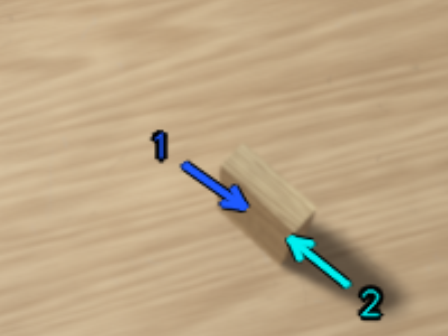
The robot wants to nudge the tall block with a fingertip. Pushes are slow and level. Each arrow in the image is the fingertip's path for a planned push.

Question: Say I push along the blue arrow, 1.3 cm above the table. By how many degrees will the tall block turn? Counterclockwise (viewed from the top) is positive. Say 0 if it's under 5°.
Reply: 0
